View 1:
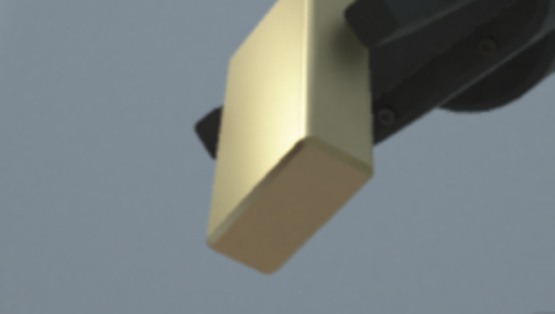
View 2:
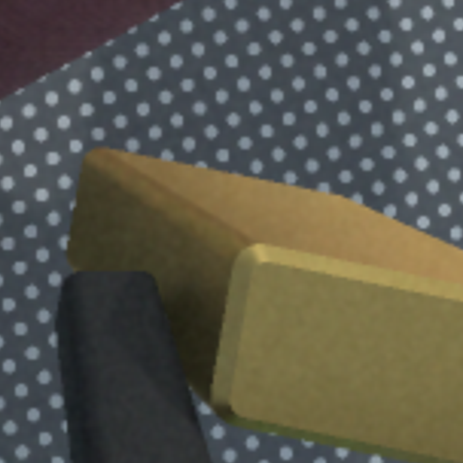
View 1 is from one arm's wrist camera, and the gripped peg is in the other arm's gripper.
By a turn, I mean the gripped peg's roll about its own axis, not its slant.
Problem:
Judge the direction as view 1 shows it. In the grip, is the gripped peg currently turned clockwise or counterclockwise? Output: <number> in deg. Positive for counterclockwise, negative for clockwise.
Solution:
+11
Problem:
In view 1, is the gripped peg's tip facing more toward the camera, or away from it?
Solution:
toward
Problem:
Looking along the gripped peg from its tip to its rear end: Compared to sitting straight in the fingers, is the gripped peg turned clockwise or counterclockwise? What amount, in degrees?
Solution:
counterclockwise, 11°
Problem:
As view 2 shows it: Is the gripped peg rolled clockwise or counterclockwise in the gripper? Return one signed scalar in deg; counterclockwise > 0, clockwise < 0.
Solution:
-11
